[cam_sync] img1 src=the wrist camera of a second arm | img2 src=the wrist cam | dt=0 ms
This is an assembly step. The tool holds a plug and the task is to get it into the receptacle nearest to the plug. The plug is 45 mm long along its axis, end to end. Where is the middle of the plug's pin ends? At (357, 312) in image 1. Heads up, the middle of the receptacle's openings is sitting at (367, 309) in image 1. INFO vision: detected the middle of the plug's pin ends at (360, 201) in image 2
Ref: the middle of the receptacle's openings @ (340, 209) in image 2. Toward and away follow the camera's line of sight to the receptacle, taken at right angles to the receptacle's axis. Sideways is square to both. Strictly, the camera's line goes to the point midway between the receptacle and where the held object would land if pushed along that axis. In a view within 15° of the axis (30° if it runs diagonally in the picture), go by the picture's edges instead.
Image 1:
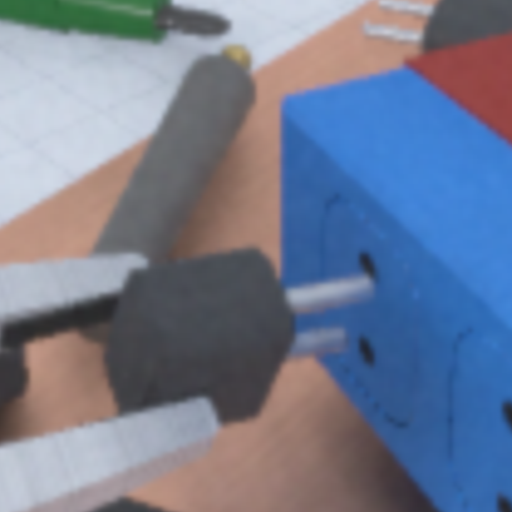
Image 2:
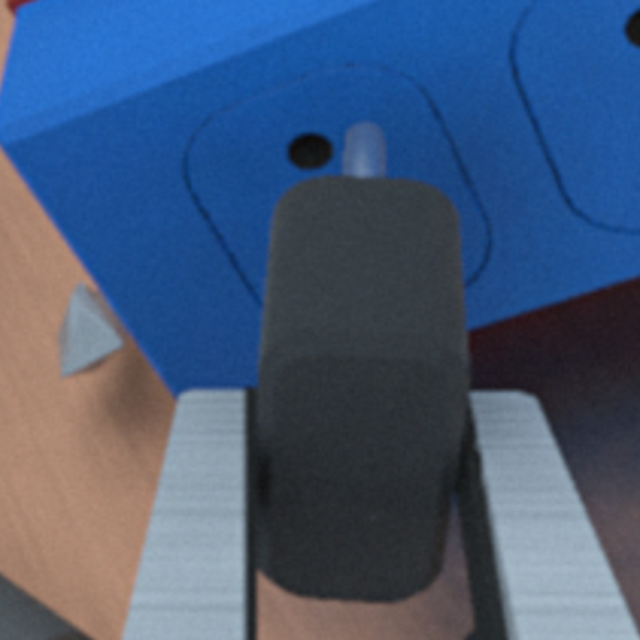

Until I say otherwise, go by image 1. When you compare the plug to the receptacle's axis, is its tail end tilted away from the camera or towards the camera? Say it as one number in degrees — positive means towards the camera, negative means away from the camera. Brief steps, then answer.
If it were straight, the plug would be seen about 65° from end-on
It's seen about 66° from end-on
Its tail end leans 66 - 65 = 1° away from the camera, so its tip points towards the camera
Answer: -1
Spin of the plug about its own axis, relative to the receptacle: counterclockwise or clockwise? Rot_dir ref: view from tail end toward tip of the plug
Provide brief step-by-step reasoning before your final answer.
Across its tip, its midline runs from (352, 302) to (362, 323)
Matched to the receptacle, that would run from (351, 305) to (362, 319)
So it's rolled about 25° clockwise
Answer: clockwise
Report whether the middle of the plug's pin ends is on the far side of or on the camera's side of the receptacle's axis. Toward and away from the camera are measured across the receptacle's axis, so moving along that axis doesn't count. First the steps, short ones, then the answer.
Image 1: tip at (357, 312), receptacle at (367, 309)
Image 2: tip at (360, 201), receptacle at (340, 209)
Let g be the gap along the axis, d the offset away from image 1's camera, and s the offset downward in image 1
s ≈ 0.0 mm
In image 1 it looks 1.9 mm out along the axis: 0.9 g + 0.44 d = 1.9
In image 2 it looks 2.3 mm across the axis (right is positive): -0.47 d + 0.88 s = 2.3
Solving: g = 4.5 mm, d = -4.9 mm
Answer: camera's side
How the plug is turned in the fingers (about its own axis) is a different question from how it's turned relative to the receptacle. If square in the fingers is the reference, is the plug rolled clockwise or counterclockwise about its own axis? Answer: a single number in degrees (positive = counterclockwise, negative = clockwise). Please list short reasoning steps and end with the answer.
Across its tip, its midline runs from (352, 302) to (362, 323)
Square in the fingers, that would run from (352, 302) to (362, 323)
So it's rolled about 0°
Answer: 0
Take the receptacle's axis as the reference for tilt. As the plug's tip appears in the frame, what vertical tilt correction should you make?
Tip tilted up
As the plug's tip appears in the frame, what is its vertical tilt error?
Tip tilted down
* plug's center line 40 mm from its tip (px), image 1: (152, 354)
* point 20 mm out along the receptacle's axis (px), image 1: (271, 337)
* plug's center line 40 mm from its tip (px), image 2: (355, 452)
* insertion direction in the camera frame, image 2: [0.01, -0.64, 0.77]
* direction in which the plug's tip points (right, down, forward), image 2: [0.08, -0.64, 0.76]
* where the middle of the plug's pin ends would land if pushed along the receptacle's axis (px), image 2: (357, 178)
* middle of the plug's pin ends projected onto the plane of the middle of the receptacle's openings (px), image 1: (379, 306)
